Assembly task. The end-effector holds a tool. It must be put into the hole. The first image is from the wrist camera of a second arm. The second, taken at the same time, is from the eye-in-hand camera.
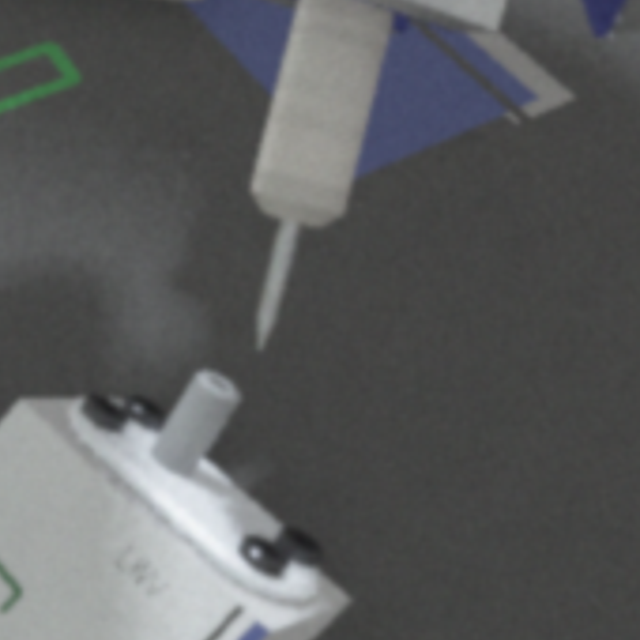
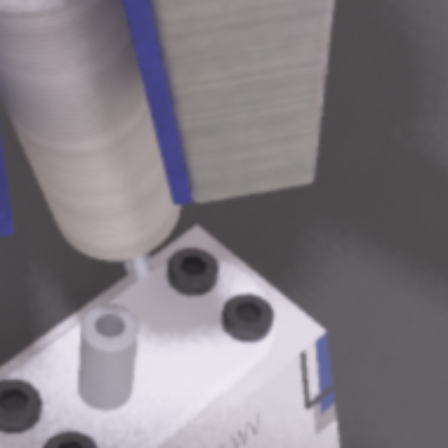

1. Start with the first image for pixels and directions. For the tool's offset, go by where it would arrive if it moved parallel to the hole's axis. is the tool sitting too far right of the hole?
yes

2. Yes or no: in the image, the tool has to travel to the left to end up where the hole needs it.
Yes

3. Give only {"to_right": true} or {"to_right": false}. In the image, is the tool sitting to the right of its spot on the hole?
{"to_right": true}

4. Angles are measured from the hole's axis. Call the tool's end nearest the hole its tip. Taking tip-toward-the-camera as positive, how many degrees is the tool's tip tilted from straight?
5 degrees

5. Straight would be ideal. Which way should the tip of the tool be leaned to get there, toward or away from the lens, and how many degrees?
Away from the lens, 5°

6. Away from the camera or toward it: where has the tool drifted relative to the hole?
Toward it

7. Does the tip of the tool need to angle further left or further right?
Further left

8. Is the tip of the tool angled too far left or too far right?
Too far right
